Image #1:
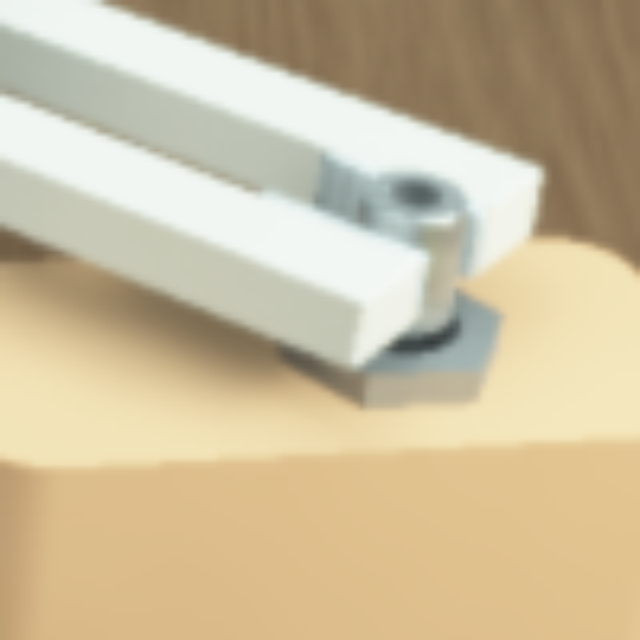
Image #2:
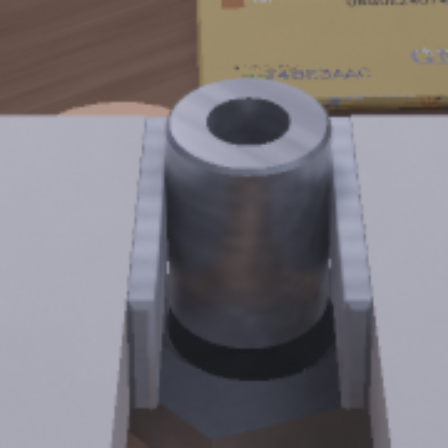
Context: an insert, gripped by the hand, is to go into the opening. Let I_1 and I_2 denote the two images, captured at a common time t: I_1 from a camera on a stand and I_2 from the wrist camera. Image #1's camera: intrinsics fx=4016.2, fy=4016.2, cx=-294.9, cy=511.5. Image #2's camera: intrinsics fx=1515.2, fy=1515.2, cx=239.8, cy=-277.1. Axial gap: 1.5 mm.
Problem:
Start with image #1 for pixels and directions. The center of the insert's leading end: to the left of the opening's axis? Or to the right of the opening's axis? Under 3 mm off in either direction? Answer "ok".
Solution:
ok
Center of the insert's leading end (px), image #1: (397, 308)
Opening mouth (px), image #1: (394, 319)
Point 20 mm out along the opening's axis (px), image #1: (417, 175)
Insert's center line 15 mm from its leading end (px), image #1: (414, 200)
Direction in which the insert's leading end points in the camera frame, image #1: [-0.04, 0.83, 0.55]
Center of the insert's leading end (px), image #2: (248, 291)
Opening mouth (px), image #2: (251, 307)
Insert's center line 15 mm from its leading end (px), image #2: (248, 130)
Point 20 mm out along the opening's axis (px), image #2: (252, 90)
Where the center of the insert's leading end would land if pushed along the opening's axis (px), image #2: (248, 306)
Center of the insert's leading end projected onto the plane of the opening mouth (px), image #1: (395, 319)

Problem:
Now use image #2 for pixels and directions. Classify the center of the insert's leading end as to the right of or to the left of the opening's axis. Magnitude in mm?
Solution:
Left, 0.3 mm
